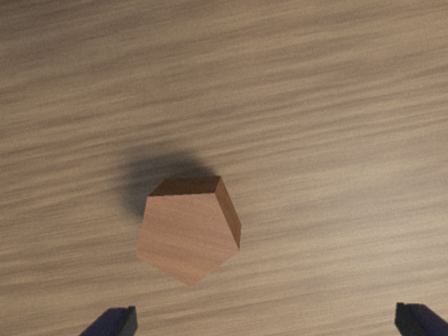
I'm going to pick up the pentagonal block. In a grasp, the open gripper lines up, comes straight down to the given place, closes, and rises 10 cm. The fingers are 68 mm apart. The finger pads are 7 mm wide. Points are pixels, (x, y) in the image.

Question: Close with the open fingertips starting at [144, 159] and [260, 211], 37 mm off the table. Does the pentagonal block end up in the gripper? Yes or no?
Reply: No
